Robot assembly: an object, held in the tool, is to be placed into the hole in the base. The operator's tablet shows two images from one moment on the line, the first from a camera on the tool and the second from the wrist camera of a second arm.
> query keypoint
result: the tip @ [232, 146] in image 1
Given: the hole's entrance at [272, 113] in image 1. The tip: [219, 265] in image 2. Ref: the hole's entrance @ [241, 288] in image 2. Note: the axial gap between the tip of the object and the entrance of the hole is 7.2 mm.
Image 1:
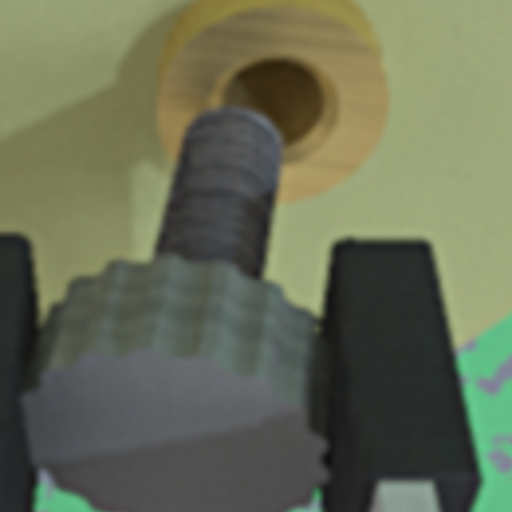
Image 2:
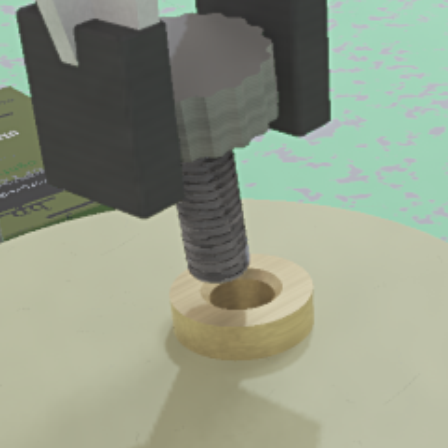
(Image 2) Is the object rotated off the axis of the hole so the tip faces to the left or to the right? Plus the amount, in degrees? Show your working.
Tip at [219, 265]
30 mm back along its center line: [195, 125]
If it were straight, that would be at [205, 111]
The difference has a component of 10.6 px to the left
At about 5.93 px/mm, that's 10.6 / 5.93 = 1.8 mm
Its rear end leans asin(1.8 / 30) = 3° that way, so its tip points to the right
Final answer: 3 degrees right
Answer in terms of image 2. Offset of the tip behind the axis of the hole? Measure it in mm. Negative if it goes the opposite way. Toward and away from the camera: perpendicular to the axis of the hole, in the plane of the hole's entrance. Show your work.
Image 2: tip at [219, 265], hole at [241, 288]
Image 1: tip at [232, 146], hole at [272, 113]
Let g be the gap along the axis, d the offset away from image 2's camera, and s the offset to the right in image 2
s ≈ -3.7 mm
In image 2 it looks 4.6 mm out along the axis: 0.86 g + 0.5 d = 4.6
In image 1 it looks 3.2 mm out along the axis: 0.57 g - 0.49 d + 0.66 s = 3.2
Solving: g = 7.2 mm, d = -3.2 mm
Final answer: -3.2
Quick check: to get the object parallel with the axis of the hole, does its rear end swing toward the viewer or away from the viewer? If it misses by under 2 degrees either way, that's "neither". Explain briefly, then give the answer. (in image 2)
If it were straight, the object would be seen about 61° from end-on
It's seen about 52° from end-on
Its rear end leans 61 - 52 = 9° toward the viewer, so its tip points away from the viewer
Final answer: Away
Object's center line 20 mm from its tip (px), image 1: [207, 271]
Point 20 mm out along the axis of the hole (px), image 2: [233, 193]
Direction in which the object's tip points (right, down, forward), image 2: [0.05, 0.72, 0.69]
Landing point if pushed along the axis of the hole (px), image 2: [222, 298]
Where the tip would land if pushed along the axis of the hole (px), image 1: [231, 109]
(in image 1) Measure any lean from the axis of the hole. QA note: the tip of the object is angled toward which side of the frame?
Right
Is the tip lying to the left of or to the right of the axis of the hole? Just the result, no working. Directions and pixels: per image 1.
Left
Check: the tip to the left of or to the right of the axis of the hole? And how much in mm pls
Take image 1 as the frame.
4.8 mm left
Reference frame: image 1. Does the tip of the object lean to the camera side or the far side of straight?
It leans to the camera side, by 3°.
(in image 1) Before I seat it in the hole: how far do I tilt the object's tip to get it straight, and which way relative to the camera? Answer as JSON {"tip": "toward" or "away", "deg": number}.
{"tip": "away", "deg": 3}
